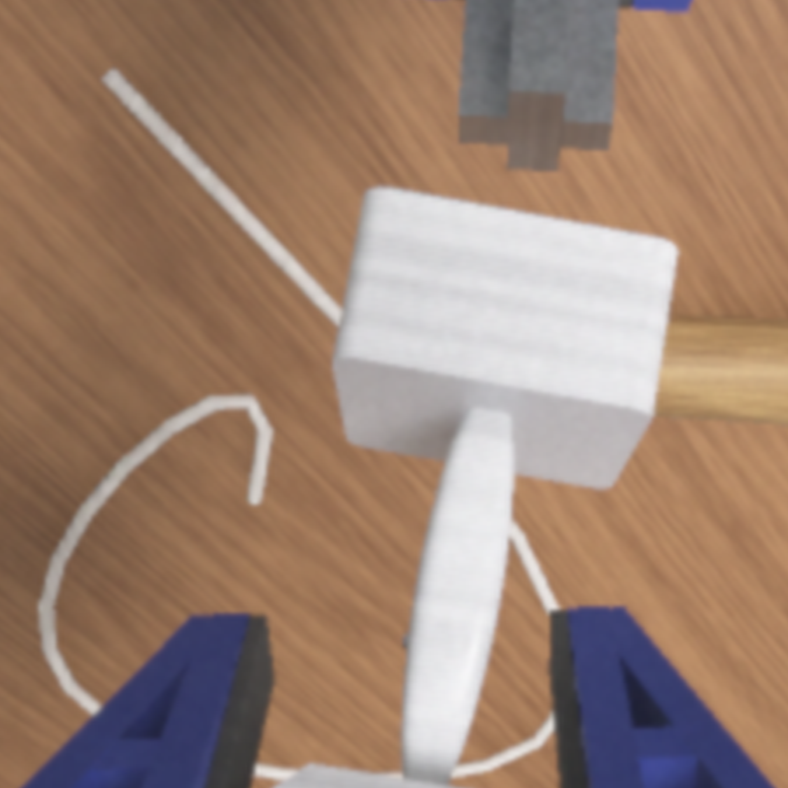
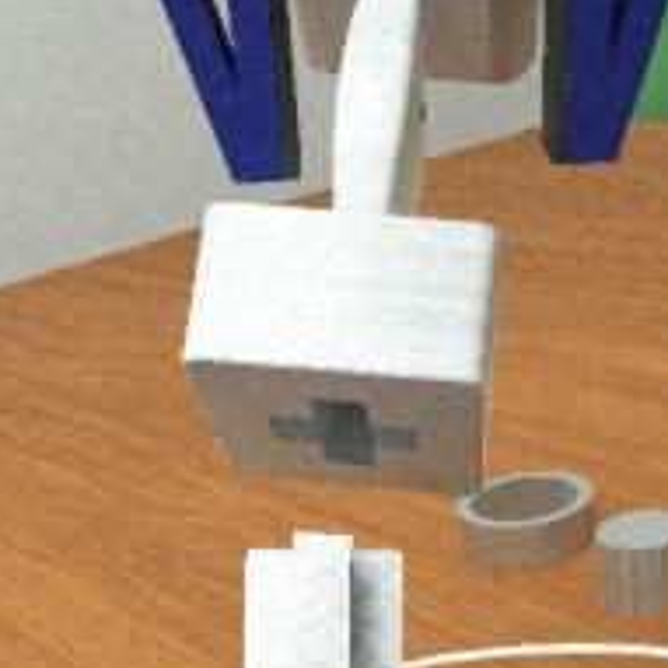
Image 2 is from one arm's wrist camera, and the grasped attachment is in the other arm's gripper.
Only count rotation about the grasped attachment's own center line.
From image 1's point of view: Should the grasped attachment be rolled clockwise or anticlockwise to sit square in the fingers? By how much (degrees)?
Anticlockwise, 3.1 degrees
